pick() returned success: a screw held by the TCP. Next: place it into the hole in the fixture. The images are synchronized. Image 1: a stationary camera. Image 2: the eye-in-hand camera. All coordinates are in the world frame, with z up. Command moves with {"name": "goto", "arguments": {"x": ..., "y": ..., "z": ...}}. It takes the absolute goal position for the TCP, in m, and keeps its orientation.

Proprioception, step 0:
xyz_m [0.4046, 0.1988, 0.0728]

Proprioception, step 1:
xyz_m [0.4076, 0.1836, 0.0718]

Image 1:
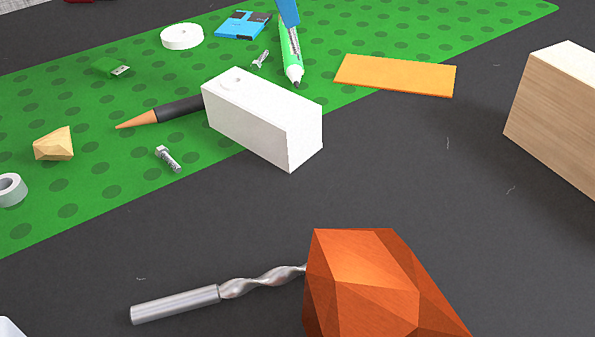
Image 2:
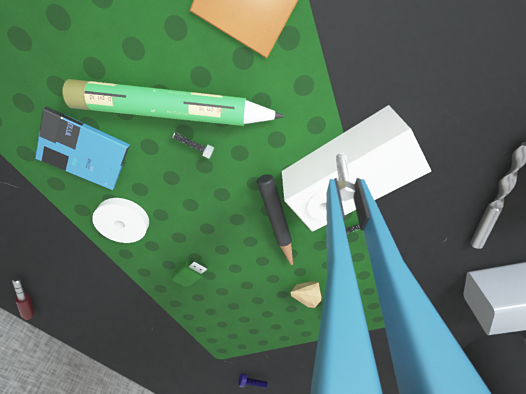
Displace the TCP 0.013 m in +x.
{"name": "goto", "arguments": {"x": 0.4206, "y": 0.1836, "z": 0.0718}}
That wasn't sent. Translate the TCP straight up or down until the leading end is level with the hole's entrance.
{"name": "goto", "arguments": {"x": 0.4076, "y": 0.1836, "z": 0.0589}}
